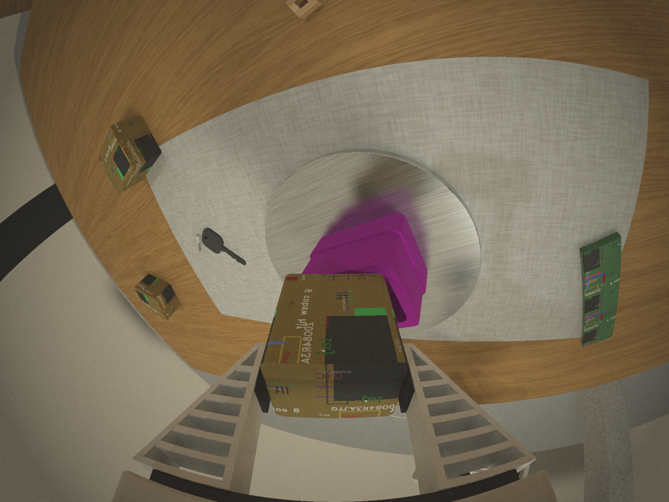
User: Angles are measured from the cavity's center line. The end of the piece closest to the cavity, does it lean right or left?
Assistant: It leans left.

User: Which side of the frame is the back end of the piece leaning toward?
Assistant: Right

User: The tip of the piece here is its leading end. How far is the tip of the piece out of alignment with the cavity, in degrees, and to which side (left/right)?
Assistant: 15 degrees, left

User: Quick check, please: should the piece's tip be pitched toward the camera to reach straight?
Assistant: Yes

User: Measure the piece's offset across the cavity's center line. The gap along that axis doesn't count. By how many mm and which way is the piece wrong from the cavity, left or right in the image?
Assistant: 12.6 mm left

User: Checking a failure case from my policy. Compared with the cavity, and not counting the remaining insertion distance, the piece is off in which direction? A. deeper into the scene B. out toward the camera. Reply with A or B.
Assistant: B

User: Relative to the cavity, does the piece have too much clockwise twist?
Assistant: Yes.

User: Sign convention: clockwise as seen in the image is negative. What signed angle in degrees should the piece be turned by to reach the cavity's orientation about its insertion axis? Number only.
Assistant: 28

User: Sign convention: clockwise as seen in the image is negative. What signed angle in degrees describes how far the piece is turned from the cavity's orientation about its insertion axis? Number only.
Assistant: -28
